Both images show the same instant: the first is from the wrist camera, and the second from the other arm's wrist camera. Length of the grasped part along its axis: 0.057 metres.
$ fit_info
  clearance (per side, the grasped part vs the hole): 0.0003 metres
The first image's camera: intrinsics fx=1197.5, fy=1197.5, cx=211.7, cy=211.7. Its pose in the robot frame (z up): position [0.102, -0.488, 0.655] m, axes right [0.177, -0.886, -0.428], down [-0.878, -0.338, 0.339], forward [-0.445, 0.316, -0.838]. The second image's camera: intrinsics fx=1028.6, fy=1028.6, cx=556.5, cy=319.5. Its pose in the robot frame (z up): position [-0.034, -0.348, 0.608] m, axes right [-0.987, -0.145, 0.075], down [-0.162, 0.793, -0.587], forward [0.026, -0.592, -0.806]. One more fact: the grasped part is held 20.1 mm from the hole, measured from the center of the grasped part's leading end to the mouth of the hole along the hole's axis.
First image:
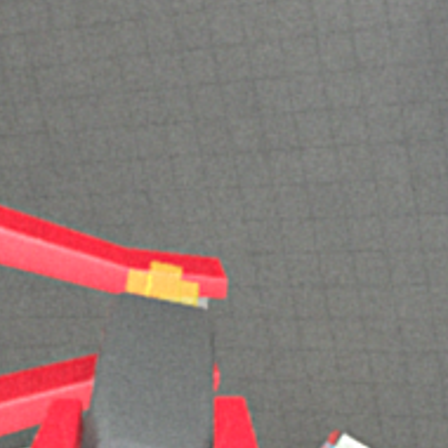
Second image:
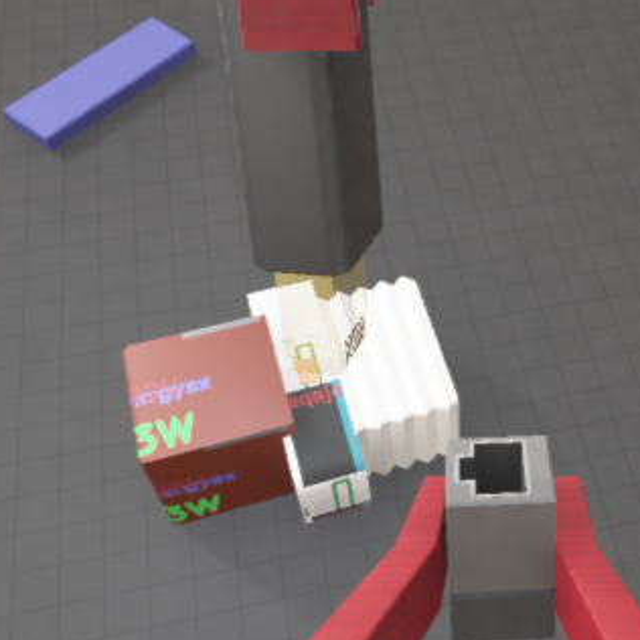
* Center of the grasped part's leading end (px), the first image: (159, 293)
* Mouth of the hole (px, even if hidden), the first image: (167, 354)
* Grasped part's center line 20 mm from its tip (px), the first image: (155, 346)
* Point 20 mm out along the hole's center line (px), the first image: (163, 406)
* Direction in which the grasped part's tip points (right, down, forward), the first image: [-0.01, -0.34, 0.94]
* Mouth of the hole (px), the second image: (499, 467)
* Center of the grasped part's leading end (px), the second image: (332, 351)
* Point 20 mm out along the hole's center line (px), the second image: (497, 346)
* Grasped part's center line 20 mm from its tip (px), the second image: (317, 210)
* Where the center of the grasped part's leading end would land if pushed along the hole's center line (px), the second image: (345, 474)
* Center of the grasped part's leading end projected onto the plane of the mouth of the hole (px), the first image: (163, 249)

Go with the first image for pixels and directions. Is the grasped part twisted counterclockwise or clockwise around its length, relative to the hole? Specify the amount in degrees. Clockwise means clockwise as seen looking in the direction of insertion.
13 deg clockwise

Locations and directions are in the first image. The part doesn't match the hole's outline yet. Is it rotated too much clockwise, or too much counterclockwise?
It's rotated too much clockwise.

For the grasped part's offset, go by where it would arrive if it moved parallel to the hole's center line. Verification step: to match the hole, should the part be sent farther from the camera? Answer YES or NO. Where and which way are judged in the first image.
YES

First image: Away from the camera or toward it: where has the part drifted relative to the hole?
Toward it

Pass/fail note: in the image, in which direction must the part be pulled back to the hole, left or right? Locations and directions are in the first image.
Right
